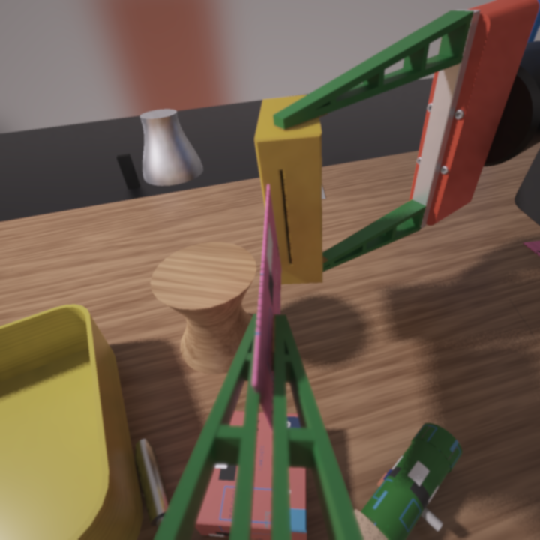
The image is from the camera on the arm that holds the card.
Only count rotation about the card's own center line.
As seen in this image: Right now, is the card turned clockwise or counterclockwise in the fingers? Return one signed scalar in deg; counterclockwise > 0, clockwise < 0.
+8.3
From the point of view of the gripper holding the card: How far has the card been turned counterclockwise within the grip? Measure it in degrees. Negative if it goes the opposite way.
+8.3
